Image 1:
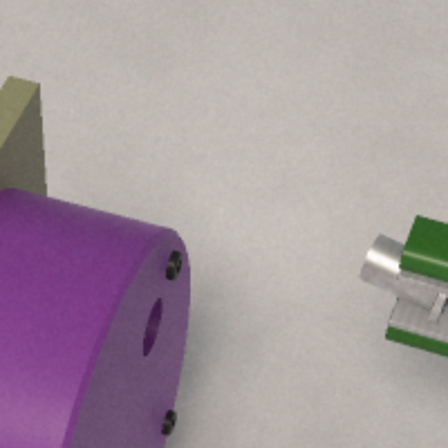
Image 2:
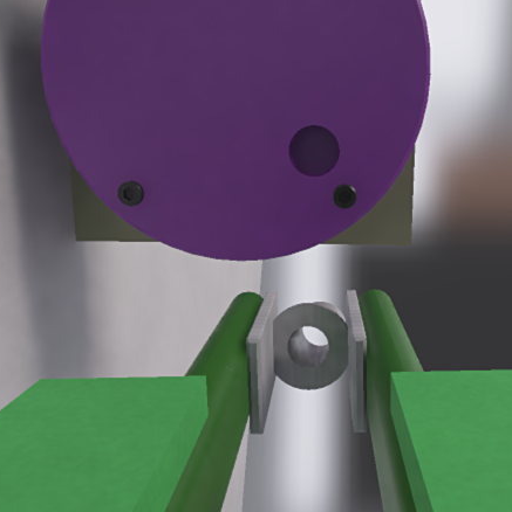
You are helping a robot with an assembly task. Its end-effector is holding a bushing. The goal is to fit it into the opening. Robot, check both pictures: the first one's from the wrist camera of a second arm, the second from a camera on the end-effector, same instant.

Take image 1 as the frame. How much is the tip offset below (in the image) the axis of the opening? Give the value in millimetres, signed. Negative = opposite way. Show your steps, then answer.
Tip at (370, 256), opening at (152, 327)
Gap along the axis ≈ 41.2 mm
Pushed straight in, it lands at (201, 212)
Its miss has a component of 123.0 px toward the top of the picture
Scale that way ≈ 4.38 px/mm
Offset = 123.0 / 4.38 = 28.1 mm
=> -28.1
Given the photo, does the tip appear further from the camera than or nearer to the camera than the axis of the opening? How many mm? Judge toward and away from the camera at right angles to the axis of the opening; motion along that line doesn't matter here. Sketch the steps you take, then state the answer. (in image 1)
Tip at (370, 256), opening at (152, 327)
Gap along the axis ≈ 41.2 mm
Pushed straight in, it lands at (201, 212)
Its miss has a component of 19.3 px further from the camera
Scale that way ≈ 0.87 px/mm
Offset = 19.3 / 0.87 = 22.2 mm
=> 22.2 mm further
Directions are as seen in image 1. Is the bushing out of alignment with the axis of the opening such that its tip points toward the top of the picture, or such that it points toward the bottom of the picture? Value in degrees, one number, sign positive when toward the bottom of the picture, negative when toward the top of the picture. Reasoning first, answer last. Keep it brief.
Tip at (370, 256)
10 mm back along its center line: (409, 274)
If it were straight, that would be at (411, 267)
The difference has a component of 7.8 px toward the bottom of the picture
At about 4.36 px/mm, that's 7.8 / 4.36 = 1.8 mm
Its back end leans asin(1.8 / 10) = 10° that way, so its tip points toward the top of the picture
=> -10
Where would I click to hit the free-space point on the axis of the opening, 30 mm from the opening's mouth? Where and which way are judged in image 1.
(281, 361)
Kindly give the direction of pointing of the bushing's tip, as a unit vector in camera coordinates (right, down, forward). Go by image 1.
[-0.89, -0.44, 0.14]
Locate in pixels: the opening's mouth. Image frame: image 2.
(314, 151)
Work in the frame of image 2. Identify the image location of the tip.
(320, 328)
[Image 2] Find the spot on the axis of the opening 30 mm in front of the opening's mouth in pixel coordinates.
(310, 155)
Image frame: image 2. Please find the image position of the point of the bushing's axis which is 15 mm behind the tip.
(311, 341)
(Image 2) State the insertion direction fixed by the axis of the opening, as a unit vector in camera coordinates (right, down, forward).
[-0.01, -0.21, 0.98]
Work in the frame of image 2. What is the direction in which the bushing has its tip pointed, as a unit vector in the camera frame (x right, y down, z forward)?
[0.08, -0.05, 1.00]
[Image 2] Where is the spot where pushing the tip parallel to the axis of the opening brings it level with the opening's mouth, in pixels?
(322, 280)
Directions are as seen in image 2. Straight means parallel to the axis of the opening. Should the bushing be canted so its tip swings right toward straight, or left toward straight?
Left
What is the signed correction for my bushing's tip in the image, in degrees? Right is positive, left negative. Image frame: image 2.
-5°
